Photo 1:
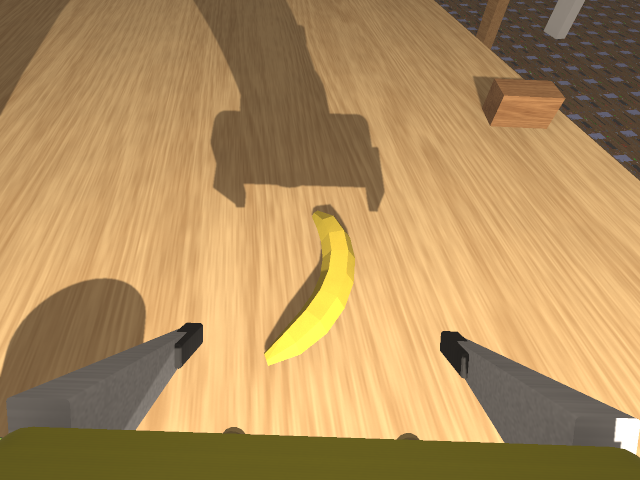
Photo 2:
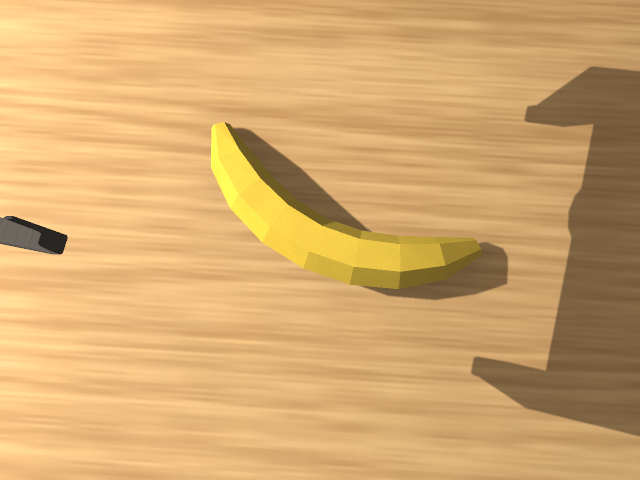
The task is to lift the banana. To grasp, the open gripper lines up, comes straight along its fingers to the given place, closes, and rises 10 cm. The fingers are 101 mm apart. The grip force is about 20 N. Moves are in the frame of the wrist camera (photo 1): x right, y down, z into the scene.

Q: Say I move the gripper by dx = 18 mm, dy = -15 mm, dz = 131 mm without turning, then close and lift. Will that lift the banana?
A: Yes

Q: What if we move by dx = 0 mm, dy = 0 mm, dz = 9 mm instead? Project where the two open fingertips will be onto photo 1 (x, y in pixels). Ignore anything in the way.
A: [210, 327] and [432, 335]

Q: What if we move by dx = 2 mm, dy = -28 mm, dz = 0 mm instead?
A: [207, 268] and [443, 275]
